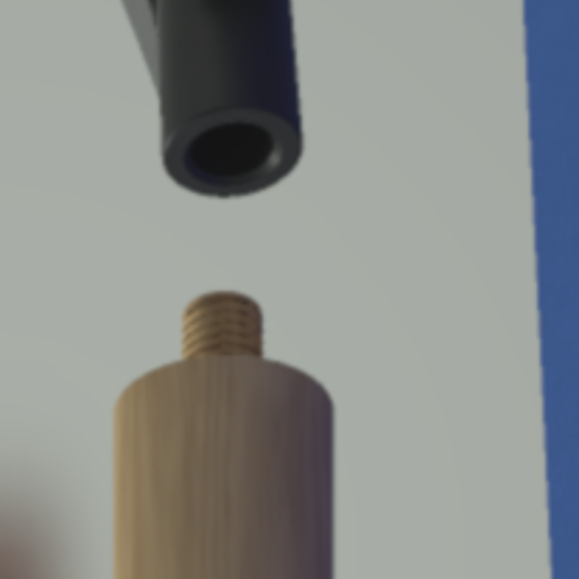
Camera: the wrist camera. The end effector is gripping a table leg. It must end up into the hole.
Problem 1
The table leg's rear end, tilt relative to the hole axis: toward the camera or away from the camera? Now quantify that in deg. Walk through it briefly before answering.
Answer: Leading end at (222, 313)
30 mm back along its center line: (222, 529)
If it were straight, that would be at (234, 535)
The difference has a component of 6.4 px toward the camera
At about 3.64 px/mm, that's 6.4 / 3.64 = 1.8 mm
Its rear end leans asin(1.8 / 30) = 3° that way, so its leading end points away from the camera
So: toward, 3°

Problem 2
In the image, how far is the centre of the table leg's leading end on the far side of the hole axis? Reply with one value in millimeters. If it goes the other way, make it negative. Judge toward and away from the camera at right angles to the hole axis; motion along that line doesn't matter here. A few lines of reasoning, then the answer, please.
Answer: Leading end at (222, 313), hole at (232, 155)
Gap along the axis ≈ 24.8 mm
Pushed straight in, it lands at (213, 151)
Its miss has a component of 6.0 px toward the camera
Scale that way ≈ 5.05 px/mm
Offset = 6.0 / 5.05 = 1.2 mm
So: -1.2

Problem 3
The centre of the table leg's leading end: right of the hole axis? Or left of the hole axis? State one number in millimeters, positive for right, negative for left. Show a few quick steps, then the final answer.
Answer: Leading end at (222, 313), hole at (232, 155)
Gap along the axis ≈ 24.8 mm
Pushed straight in, it lands at (213, 151)
Its miss has a component of 18.3 px left
Scale that way ≈ 7.83 px/mm
Offset = 18.3 / 7.83 = 2.3 mm
So: -2.3

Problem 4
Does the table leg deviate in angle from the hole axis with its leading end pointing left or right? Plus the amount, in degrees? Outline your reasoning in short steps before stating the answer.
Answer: Leading end at (222, 313)
30 mm back along its center line: (222, 529)
If it were straight, that would be at (234, 535)
The difference has a component of 11.1 px left
At about 8.92 px/mm, that's 11.1 / 8.92 = 1.2 mm
Its rear end leans asin(1.2 / 30) = 2° that way, so its leading end points right
So: right, 2°
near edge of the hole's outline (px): (231, 127)
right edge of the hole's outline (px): (274, 151)
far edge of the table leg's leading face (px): (223, 336)
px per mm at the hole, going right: 7.8
